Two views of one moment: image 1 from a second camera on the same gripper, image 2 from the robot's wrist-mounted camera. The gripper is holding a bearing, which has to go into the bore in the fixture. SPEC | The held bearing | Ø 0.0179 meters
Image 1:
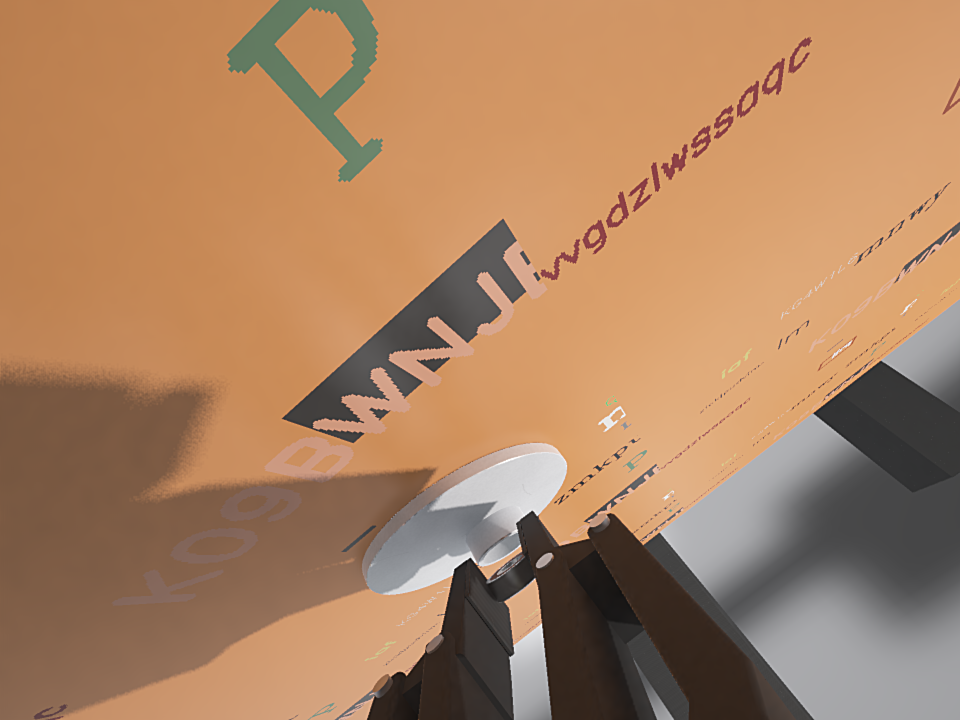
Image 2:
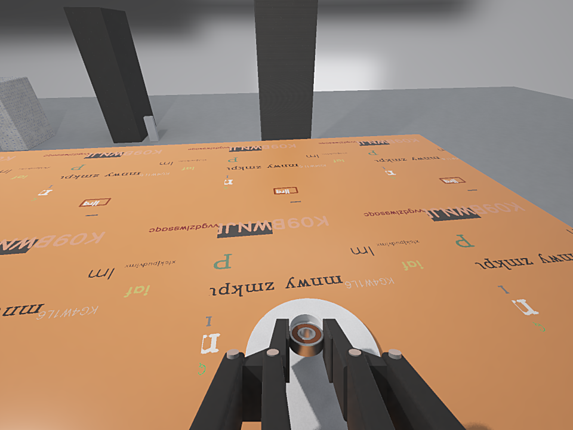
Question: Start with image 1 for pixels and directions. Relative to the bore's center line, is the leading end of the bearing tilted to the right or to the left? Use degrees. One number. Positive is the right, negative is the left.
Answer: -3

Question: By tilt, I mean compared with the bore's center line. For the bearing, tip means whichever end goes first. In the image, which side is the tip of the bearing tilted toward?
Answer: Left
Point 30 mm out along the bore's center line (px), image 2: [308, 294]
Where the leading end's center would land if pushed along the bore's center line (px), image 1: [495, 540]
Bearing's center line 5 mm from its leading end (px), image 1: [519, 579]

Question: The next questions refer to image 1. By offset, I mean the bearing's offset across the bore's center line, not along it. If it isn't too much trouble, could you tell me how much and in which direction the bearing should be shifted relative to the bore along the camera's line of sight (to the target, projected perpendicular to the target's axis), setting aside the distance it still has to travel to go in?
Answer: 14 mm away from the camera
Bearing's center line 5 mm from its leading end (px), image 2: [306, 335]
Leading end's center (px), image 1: [509, 564]
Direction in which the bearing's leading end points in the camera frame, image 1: [-0.57, -0.78, 0.25]
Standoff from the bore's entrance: 9 mm
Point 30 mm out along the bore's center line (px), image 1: [557, 633]
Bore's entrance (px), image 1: [506, 547]
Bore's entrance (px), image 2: [305, 328]
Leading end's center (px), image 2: [306, 343]
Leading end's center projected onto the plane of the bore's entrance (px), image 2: [305, 352]

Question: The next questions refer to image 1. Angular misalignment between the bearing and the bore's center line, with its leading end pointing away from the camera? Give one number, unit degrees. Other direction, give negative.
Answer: -20

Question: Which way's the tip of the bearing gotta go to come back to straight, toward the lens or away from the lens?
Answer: Away
